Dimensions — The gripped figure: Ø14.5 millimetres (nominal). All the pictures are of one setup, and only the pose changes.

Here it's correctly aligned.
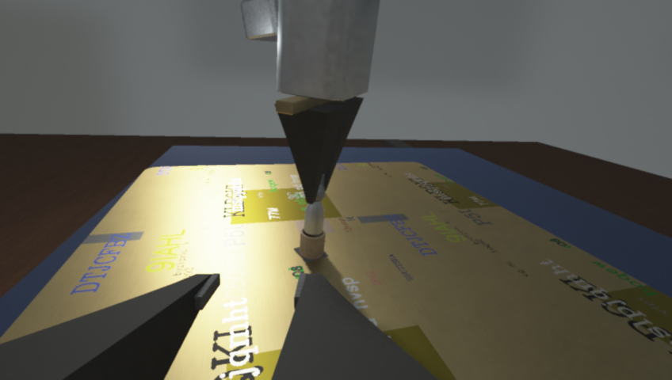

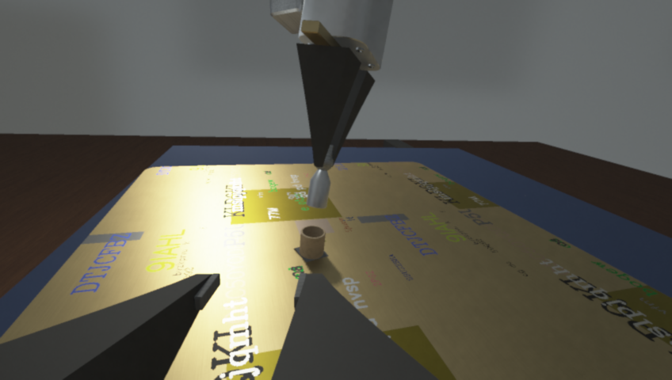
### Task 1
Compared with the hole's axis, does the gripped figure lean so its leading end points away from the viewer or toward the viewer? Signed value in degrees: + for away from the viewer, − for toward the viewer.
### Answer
-16
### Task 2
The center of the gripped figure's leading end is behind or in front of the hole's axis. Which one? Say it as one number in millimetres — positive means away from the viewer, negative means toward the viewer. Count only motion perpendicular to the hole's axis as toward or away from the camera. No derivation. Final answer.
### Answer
-9.7
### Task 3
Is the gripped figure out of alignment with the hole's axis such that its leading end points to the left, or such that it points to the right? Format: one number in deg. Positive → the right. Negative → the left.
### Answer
-5
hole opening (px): (313, 231)

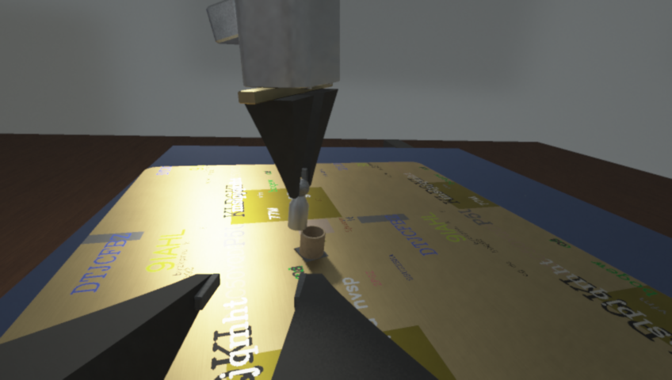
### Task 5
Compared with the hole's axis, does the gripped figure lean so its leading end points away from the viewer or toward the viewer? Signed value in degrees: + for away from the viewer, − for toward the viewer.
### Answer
-3
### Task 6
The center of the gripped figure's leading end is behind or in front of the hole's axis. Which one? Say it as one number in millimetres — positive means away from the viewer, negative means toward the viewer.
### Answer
-0.5
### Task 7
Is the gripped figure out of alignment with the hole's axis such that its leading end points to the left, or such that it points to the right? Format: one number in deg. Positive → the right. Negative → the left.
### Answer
-1
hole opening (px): (313, 231)

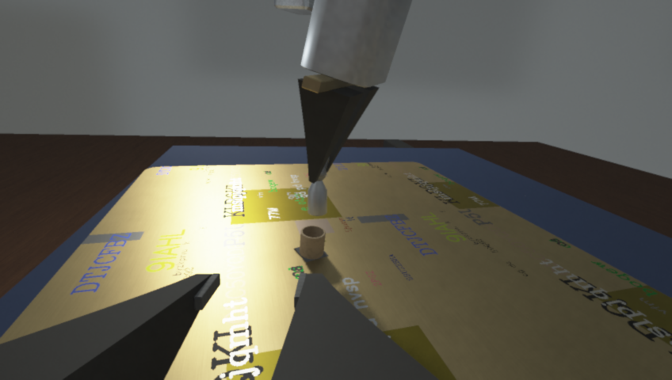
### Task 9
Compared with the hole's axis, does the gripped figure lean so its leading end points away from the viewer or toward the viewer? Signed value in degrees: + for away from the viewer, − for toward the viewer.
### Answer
-6
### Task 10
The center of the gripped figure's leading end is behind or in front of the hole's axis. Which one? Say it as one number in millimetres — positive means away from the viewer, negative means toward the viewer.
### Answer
6.5
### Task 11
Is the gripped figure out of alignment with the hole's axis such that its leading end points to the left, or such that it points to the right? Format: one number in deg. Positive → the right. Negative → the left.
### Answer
4
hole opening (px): (313, 231)

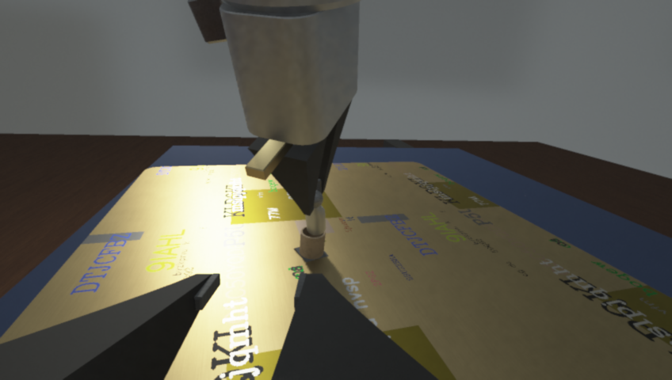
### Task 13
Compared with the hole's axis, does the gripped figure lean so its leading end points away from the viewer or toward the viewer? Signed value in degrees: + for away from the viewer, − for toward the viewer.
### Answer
19
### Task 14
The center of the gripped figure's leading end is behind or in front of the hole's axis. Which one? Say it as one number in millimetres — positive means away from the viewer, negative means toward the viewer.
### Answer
1.2
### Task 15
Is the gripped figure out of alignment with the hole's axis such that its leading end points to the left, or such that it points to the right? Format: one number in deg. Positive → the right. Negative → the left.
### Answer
7
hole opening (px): (313, 231)

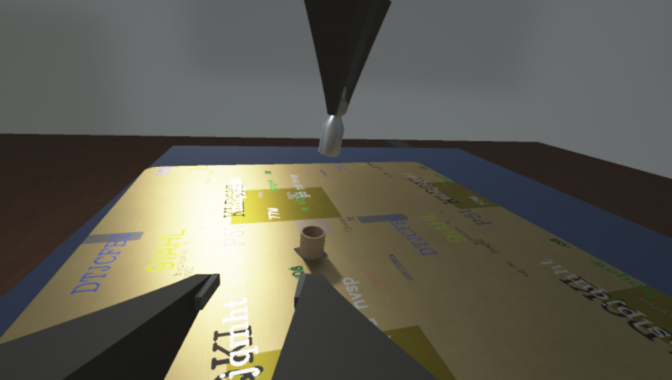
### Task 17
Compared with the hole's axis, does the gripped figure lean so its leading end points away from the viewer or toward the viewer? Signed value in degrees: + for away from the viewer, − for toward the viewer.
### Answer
-1
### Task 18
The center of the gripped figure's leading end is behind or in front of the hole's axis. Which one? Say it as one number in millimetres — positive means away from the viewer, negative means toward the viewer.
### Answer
-0.9
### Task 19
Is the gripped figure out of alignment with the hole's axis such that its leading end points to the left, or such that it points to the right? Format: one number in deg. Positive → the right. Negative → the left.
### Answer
-6
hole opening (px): (313, 231)
